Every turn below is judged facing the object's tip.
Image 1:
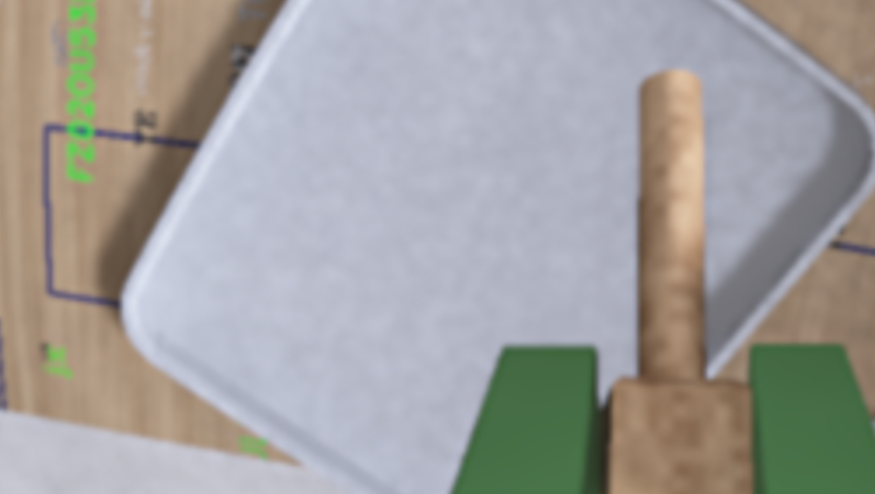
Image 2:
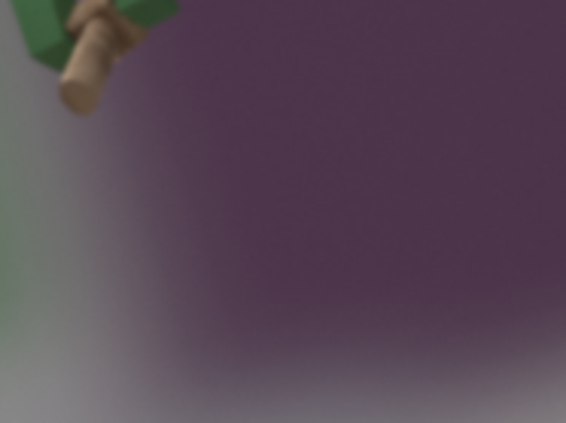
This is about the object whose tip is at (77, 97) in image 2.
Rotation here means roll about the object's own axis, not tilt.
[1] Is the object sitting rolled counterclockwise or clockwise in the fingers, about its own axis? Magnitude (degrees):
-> 9 degrees counterclockwise

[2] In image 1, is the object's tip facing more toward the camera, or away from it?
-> Away
